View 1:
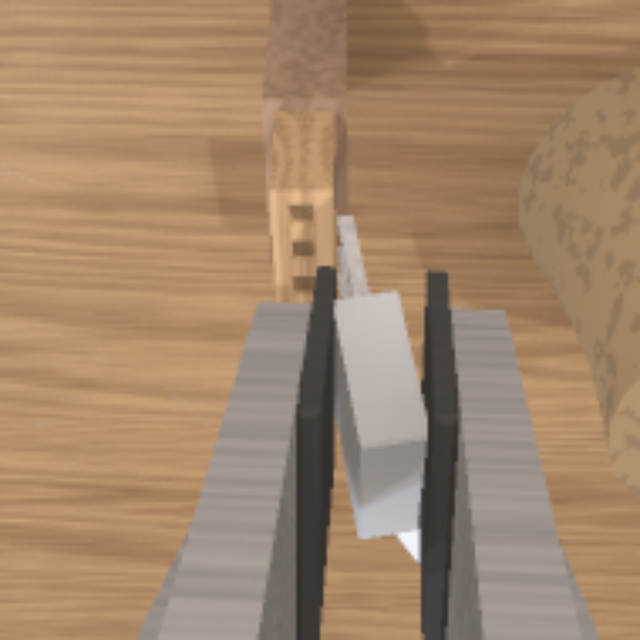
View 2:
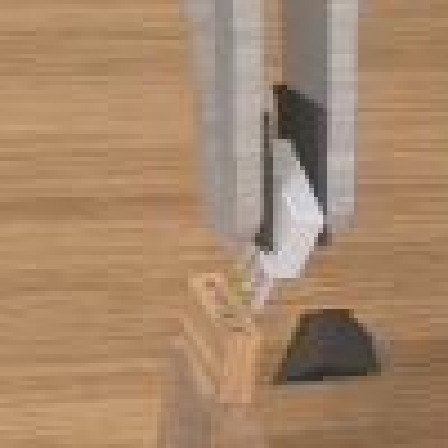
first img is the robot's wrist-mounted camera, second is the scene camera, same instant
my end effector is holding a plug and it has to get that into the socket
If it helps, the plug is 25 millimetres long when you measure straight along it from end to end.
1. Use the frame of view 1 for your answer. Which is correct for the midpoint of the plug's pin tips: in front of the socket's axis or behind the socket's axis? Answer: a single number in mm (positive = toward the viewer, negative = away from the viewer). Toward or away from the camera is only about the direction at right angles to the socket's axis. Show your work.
View 1: leading end at (345, 263), socket at (304, 268)
View 2: leading end at (243, 277), socket at (225, 305)
Let g be the gap along the axis, d the offset away from view 1's camera, and s the offset to the right in view 1
s ≈ 4.3 mm
In view 1 it looks -0.7 mm out along the axis: 0.68 g + 0.73 d - 0.02 s = -0.7
In view 2 it looks 5.6 mm out along the axis: 0.86 g - 0.47 d + 0.19 s = 5.6
Solving: g = 3.4 mm, d = -4.0 mm
Answer: 4.0

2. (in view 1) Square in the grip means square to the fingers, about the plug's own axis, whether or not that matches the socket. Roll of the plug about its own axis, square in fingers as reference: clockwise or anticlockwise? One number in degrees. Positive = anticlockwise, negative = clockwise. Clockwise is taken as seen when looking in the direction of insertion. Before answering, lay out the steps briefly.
Across its leading end, its midline runs from (337, 264) to (352, 261)
Square in the fingers, that would run from (337, 264) to (352, 261)
So it's rolled about 0°
Answer: 0

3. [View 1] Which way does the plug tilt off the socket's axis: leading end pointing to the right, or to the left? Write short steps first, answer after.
Leading end at (345, 263)
20 mm back along its center line: (381, 438)
If it were straight, that would be at (345, 412)
The difference has a component of 37.4 px to the right
At about 10.83 px/mm, that's 37.4 / 10.83 = 3.5 mm
Its tail end leans asin(3.5 / 20) = 10° that way, so its leading end points to the left
Answer: Left

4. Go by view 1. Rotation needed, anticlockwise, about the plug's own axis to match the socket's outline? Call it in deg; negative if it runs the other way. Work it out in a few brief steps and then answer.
Across its leading end, its midline runs from (337, 264) to (352, 261)
Matched to the socket, that would run from (337, 263) to (352, 262)
So it's rolled about 1° anticlockwise
Answer: -1

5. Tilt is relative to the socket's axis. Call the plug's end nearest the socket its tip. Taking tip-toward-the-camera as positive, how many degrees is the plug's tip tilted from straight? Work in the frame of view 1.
14 degrees

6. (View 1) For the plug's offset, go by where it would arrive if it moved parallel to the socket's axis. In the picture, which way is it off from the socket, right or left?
right
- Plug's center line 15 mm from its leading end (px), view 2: (272, 219)
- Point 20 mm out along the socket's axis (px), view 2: (238, 211)
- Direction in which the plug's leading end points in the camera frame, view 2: [-0.33, 0.73, 0.60]
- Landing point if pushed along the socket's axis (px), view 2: (241, 293)
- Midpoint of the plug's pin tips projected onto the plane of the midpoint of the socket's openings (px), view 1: (345, 241)
